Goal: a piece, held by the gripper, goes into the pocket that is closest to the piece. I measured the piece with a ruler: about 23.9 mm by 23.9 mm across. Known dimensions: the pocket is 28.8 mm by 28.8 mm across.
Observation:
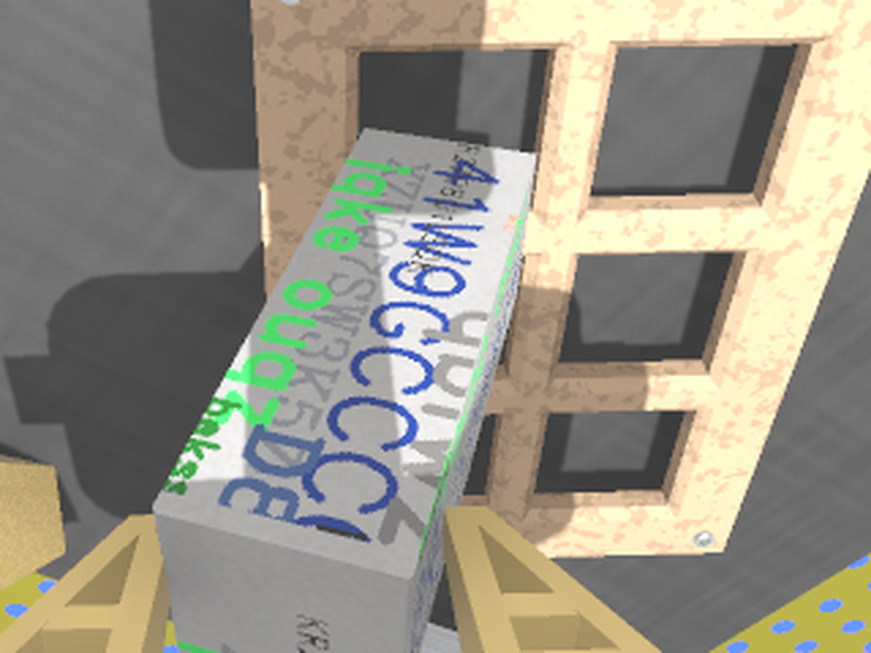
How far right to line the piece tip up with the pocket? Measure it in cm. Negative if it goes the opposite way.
0.35
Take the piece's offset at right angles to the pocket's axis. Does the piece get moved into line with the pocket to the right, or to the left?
right
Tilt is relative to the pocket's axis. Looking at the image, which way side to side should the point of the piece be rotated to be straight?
Left
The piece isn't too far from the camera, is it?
Yes, it is.
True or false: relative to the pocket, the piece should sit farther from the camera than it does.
False
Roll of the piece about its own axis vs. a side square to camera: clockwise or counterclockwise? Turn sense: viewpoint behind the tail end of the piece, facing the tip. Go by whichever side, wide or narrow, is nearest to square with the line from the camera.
counterclockwise
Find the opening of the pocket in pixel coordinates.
(452, 143)
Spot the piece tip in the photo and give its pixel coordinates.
(443, 211)
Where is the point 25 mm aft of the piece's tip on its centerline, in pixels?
(400, 320)
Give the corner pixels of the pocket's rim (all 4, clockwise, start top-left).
(359, 58), (559, 54), (534, 219), (356, 223)
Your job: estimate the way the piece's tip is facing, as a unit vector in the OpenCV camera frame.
[0.30, -0.60, 0.74]
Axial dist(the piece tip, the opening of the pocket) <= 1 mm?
no
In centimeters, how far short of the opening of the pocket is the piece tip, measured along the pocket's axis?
1.34 cm
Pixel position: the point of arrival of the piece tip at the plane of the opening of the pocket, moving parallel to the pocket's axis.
(433, 162)
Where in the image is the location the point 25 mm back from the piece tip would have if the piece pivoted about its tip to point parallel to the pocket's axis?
(467, 324)
